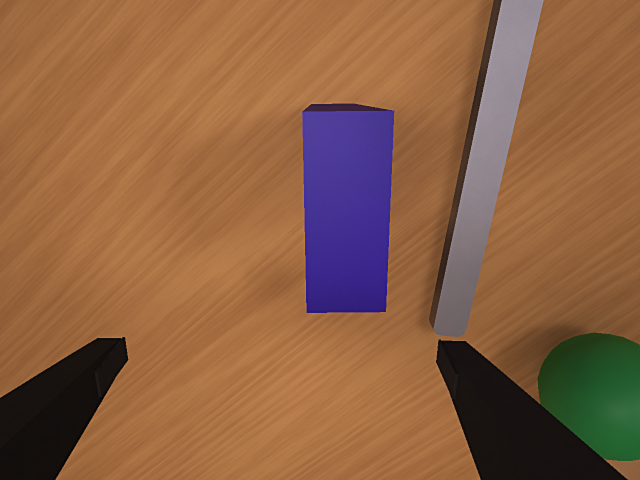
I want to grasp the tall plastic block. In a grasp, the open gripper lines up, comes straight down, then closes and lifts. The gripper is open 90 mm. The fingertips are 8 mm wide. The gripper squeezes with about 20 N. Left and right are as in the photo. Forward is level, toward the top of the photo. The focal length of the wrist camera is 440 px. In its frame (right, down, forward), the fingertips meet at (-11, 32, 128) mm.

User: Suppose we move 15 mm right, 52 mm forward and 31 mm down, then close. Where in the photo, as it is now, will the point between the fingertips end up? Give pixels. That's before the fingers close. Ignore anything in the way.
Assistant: (333, 156)

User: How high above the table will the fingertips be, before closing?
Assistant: 66 mm

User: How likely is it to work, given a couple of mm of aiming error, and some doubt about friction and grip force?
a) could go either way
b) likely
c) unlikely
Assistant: b
